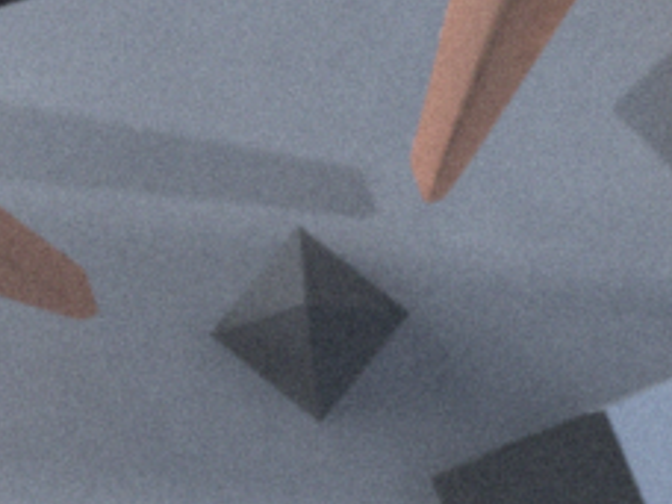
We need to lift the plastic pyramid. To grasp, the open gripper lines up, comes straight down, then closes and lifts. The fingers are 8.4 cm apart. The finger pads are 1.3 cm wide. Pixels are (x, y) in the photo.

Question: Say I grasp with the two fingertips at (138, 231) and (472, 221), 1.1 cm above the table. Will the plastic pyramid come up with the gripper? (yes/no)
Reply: no
